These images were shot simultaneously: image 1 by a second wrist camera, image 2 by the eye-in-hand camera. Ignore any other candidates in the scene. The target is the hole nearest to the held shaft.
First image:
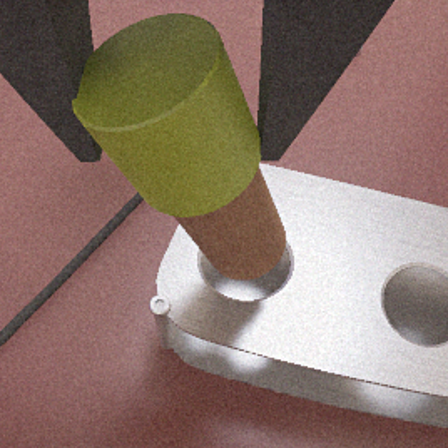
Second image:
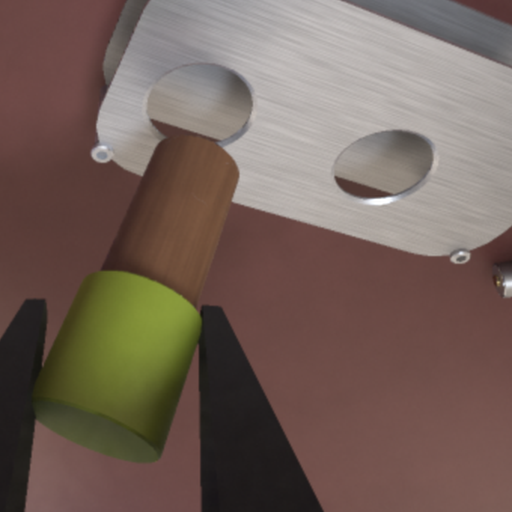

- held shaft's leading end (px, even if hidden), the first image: [248, 245]
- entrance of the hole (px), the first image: [246, 259]
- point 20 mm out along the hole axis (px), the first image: [250, 220]
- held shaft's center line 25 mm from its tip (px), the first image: [222, 201]
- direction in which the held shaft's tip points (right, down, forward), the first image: [0.32, 0.53, 0.79]
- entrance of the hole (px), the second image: [199, 109]
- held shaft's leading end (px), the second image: [198, 160]
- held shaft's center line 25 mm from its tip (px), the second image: [167, 239]
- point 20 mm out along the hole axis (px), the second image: [203, 162]
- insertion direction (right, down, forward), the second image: [0.00, -0.70, 0.71]
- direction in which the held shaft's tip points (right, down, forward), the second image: [0.32, -0.74, 0.59]
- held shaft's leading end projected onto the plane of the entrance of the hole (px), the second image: [196, 123]
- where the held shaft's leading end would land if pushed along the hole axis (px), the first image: [245, 272]
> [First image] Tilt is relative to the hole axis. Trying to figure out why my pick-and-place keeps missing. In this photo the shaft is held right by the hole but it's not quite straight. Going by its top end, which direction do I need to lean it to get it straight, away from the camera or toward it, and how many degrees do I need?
Away from the camera, 11°
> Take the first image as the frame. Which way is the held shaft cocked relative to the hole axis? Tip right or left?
right
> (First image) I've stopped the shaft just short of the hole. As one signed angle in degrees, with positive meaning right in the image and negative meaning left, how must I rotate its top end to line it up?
17°
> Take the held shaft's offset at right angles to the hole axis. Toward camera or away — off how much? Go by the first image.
5 mm toward the camera.
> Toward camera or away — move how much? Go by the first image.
5 mm away from the camera.
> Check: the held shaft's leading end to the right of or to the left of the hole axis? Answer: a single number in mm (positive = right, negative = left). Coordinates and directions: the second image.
-1
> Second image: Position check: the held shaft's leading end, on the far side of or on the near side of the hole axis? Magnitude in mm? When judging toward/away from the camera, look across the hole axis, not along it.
5 mm to the far side
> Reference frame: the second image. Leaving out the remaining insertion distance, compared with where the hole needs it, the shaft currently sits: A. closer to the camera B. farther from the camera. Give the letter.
B
